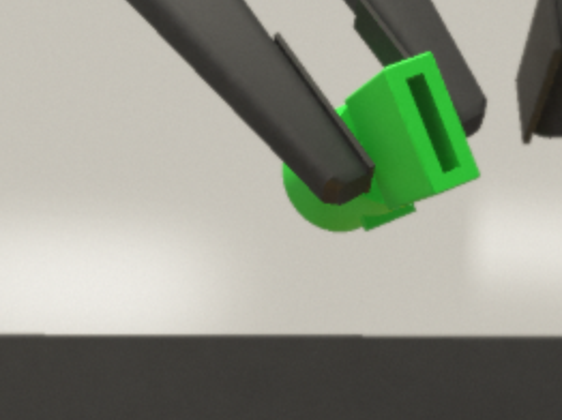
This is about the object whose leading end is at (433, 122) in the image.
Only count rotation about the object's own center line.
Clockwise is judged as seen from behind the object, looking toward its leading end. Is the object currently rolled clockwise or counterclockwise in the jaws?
Counterclockwise
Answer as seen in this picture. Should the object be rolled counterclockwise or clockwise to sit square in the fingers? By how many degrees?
6° counterclockwise
